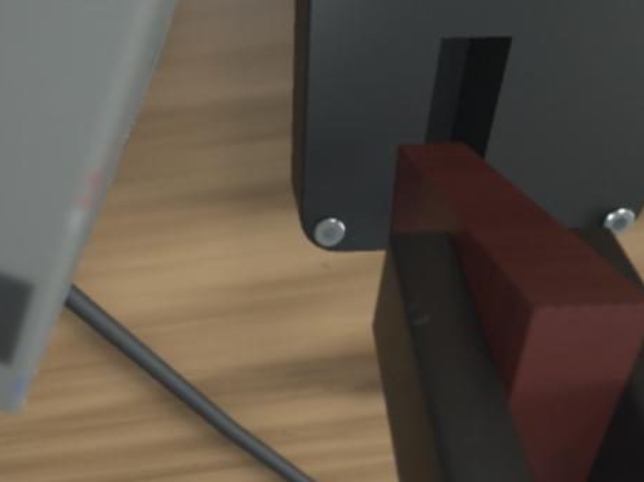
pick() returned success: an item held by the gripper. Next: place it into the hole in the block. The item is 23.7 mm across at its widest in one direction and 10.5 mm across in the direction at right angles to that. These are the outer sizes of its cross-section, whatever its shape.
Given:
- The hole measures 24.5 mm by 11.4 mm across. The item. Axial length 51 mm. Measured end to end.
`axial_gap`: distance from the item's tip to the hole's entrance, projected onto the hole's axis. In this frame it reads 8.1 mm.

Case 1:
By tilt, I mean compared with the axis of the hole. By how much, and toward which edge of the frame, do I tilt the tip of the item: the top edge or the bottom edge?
5° toward the top edge

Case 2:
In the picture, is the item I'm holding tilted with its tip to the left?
No

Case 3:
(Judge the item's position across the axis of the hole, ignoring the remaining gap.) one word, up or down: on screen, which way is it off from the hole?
down

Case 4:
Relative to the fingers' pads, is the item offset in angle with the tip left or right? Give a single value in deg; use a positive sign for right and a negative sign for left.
-2

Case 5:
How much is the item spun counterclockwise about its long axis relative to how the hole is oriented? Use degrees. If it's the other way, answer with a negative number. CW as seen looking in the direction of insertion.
1

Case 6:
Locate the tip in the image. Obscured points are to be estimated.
(421, 212)

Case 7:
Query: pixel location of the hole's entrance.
(461, 116)

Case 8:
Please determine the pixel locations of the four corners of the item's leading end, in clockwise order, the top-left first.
(397, 144), (463, 142), (442, 272), (385, 274)

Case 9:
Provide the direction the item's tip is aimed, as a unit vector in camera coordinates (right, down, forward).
[-0.03, -0.54, 0.84]

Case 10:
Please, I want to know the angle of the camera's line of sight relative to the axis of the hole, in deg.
27

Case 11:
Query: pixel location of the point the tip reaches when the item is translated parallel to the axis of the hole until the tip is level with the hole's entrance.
(409, 193)

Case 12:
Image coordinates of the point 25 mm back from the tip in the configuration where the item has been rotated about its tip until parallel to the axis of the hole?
(471, 293)
